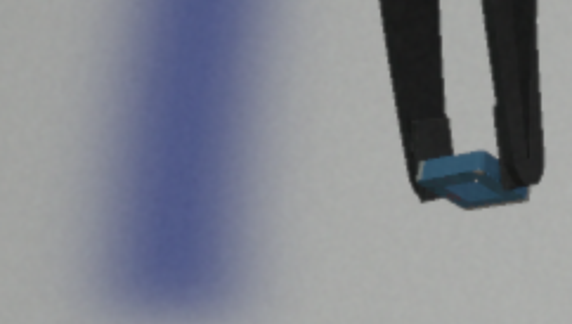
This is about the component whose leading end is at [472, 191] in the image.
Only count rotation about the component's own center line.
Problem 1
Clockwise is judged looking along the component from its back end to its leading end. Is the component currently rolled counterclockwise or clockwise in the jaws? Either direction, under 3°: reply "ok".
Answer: clockwise
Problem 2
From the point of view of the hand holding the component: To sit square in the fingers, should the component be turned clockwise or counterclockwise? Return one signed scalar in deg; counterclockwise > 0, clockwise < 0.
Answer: 6
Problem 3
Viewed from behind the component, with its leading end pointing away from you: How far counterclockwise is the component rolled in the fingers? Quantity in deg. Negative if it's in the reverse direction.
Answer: -6
